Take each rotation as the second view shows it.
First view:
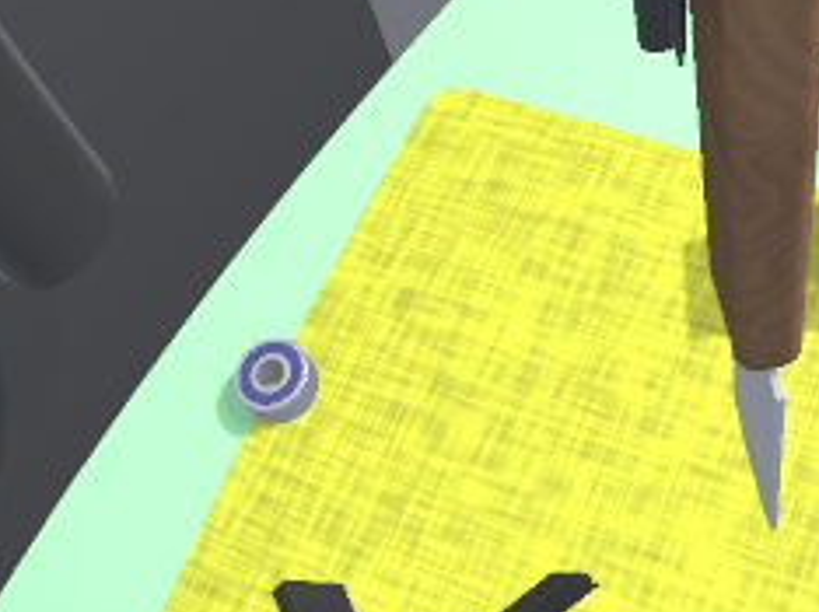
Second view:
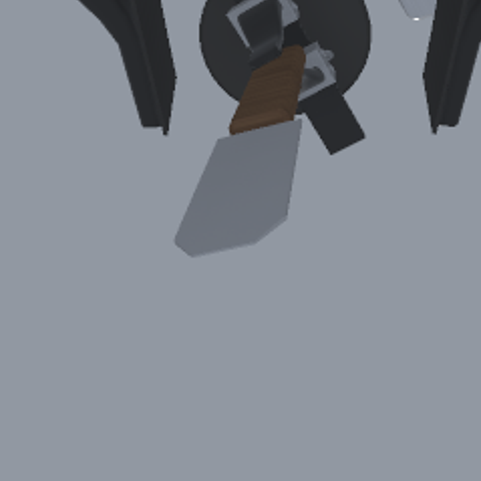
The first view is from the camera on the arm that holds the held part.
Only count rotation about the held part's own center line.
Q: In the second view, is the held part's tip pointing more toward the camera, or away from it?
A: toward
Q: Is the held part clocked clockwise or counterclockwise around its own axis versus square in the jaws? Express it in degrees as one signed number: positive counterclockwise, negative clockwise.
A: -15
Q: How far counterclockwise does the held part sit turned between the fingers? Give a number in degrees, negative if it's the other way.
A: -15
